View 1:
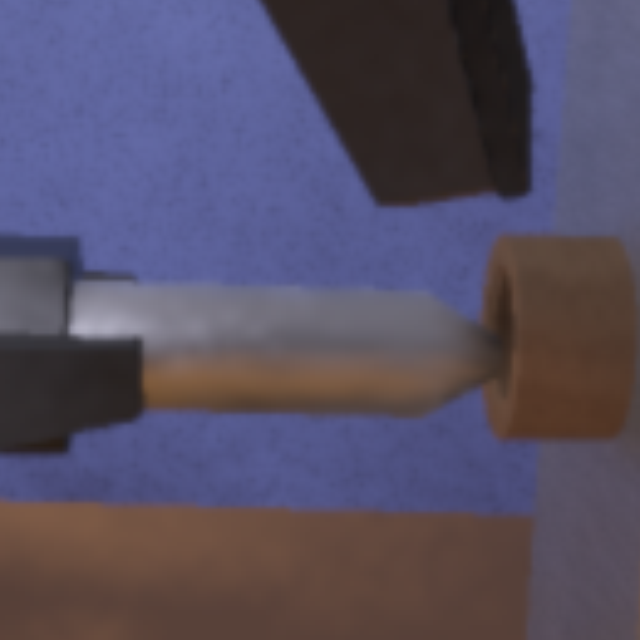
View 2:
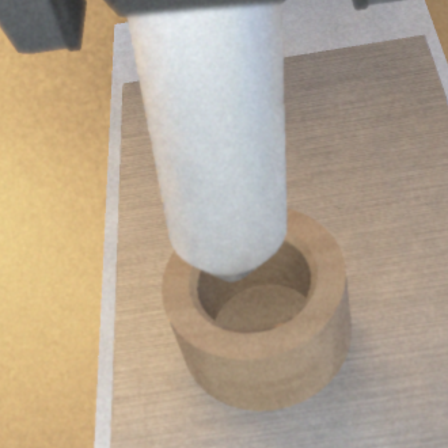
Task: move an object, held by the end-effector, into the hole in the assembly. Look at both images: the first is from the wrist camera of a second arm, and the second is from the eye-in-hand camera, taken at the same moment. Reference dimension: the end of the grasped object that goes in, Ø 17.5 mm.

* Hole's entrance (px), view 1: (499, 336)
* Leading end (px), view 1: (499, 357)
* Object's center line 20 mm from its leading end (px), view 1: (354, 352)
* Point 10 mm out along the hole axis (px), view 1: (428, 336)
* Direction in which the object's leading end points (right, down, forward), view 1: [0.97, 0.02, 0.24]
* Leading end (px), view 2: (232, 267)
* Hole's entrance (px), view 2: (252, 276)
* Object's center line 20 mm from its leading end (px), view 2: (223, 181)
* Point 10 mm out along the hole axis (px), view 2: (243, 237)
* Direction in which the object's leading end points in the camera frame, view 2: [0.04, 0.67, 0.74]
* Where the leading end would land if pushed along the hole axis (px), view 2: (232, 268)
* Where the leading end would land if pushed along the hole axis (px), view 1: (502, 357)
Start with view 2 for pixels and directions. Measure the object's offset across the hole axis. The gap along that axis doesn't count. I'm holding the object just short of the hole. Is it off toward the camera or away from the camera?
It's off away from the camera.
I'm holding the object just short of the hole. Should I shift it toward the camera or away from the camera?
I should shift it toward the camera.
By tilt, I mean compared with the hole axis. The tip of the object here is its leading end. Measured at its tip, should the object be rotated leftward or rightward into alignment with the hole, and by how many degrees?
Rightward, 5°
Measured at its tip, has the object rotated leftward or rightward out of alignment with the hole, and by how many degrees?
Leftward, 5°
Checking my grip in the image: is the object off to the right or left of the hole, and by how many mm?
Left, 2.7 mm
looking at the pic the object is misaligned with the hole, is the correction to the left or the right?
to the right
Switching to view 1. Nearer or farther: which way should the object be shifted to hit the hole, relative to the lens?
Farther
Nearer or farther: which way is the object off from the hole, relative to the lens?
Nearer
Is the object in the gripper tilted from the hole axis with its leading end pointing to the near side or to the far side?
Near side
